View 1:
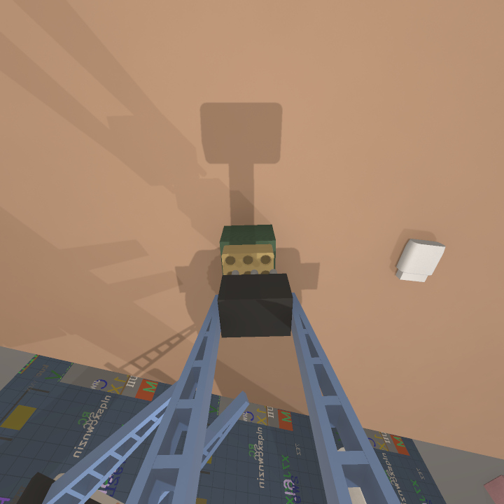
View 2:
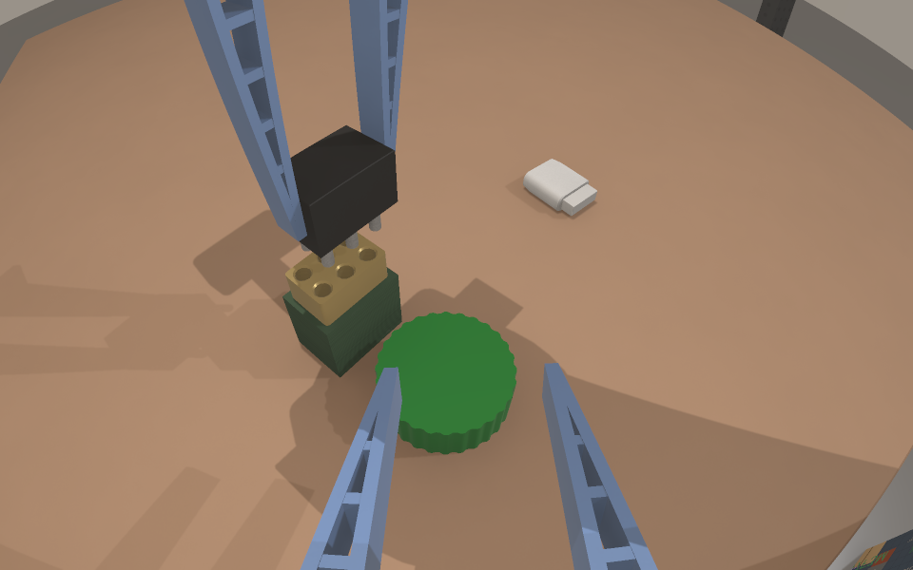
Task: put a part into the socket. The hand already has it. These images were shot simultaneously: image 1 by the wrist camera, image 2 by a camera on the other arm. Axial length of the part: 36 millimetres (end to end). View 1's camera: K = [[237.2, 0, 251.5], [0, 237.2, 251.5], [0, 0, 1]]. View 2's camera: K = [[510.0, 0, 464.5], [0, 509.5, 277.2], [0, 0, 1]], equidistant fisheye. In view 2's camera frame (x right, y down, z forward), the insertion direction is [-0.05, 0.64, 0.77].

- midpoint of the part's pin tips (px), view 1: (254, 280)
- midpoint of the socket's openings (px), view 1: (248, 268)
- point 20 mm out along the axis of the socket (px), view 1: (247, 284)
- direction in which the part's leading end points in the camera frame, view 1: [-0.01, -0.44, 0.90]
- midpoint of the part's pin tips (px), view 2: (341, 236)
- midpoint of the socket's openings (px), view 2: (335, 263)
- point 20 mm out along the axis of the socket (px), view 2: (327, 226)
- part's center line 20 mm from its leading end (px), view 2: (334, 196)
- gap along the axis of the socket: 12.8 mm
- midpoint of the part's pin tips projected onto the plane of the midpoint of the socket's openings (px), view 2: (345, 259)
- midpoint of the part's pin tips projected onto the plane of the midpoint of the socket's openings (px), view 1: (254, 270)

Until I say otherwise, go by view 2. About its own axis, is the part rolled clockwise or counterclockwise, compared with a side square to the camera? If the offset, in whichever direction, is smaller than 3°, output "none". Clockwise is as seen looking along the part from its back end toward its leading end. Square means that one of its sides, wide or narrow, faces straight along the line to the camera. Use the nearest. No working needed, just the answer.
counterclockwise

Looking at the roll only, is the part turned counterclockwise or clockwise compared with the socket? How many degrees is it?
0°

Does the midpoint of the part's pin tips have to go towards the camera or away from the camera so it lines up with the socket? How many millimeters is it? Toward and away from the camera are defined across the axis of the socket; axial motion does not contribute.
0.8 mm towards
